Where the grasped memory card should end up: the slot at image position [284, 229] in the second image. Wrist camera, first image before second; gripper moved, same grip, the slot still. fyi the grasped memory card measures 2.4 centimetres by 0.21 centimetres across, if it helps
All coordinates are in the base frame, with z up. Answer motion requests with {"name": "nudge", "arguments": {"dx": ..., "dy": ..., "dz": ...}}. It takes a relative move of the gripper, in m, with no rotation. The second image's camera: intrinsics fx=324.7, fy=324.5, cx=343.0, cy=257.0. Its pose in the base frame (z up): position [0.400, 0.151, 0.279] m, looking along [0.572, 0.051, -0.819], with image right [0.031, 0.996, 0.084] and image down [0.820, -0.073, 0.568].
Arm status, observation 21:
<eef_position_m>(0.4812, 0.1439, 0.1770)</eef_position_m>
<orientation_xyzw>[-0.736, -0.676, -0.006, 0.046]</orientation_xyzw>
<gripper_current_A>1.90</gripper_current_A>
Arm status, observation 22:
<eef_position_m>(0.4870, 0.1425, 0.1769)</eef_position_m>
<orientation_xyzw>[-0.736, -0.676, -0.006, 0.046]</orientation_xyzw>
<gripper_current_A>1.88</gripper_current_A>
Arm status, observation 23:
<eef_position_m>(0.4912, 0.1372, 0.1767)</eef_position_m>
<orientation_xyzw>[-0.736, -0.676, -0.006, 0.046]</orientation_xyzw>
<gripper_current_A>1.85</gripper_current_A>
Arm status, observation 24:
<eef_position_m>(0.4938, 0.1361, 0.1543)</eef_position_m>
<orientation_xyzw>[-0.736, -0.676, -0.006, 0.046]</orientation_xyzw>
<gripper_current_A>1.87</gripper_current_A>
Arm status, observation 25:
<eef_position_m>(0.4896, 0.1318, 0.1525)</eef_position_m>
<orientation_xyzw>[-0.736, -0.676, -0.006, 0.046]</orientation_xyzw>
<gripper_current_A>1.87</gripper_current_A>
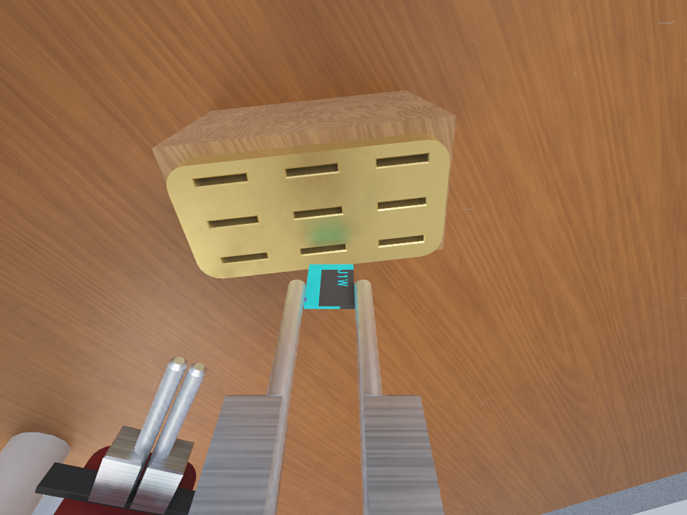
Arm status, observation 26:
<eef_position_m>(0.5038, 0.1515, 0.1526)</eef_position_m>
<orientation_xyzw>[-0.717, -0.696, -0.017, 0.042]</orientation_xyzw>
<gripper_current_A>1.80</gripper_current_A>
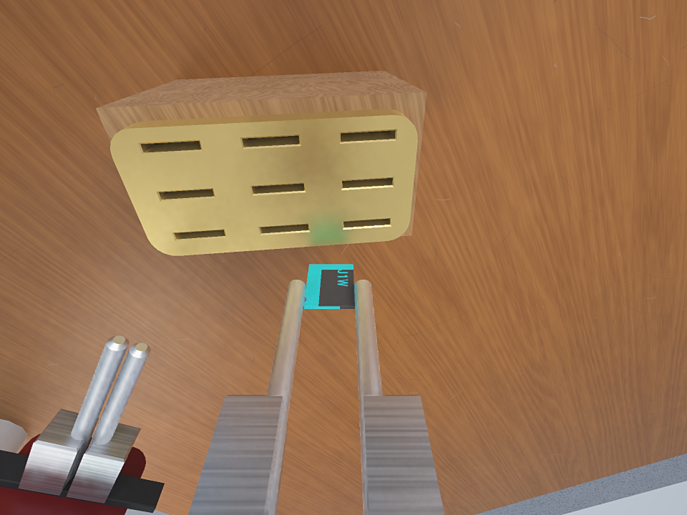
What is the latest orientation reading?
[-0.717, -0.696, -0.017, 0.042]
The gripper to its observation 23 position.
{"name": "nudge", "arguments": {"dx": -0.0126, "dy": -0.0143, "dz": 0.0241}}
